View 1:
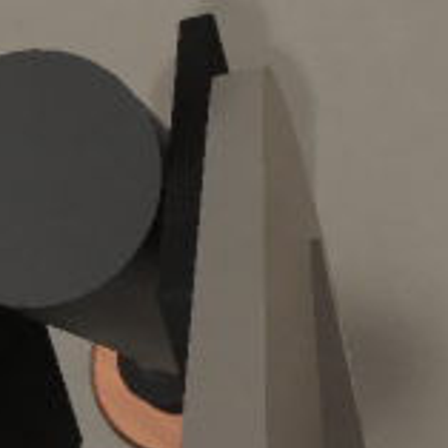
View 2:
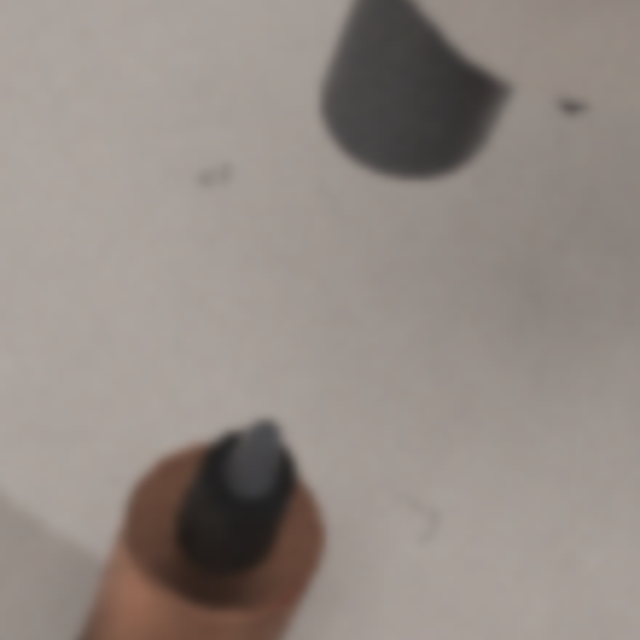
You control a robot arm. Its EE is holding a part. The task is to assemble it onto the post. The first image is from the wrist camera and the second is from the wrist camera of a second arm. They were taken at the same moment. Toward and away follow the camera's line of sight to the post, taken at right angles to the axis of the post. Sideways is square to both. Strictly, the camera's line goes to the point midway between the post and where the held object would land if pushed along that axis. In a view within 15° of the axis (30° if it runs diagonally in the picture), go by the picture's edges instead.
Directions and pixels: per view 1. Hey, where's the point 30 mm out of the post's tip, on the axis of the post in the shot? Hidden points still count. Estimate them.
(63, 314)
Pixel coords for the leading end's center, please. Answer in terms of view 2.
(407, 105)
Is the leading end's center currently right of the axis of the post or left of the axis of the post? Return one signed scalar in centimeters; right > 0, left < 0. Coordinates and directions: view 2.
0.0
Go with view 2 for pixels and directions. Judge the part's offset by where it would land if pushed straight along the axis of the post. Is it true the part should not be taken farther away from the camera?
Yes
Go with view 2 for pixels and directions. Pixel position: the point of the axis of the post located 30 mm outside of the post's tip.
(368, 193)
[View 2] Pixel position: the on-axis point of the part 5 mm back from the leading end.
(427, 57)
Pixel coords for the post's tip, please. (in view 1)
(149, 351)
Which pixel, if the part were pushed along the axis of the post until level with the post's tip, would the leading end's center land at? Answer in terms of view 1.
(254, 324)
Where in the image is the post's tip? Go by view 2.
(265, 433)
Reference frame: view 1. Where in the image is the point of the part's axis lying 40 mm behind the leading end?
(51, 188)
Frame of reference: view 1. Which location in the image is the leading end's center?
(193, 283)
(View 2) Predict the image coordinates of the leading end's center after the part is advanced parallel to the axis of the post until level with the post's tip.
(305, 342)
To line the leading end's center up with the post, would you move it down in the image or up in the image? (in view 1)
Down
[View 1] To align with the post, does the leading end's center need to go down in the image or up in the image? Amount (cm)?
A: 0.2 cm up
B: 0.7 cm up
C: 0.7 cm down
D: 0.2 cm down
D
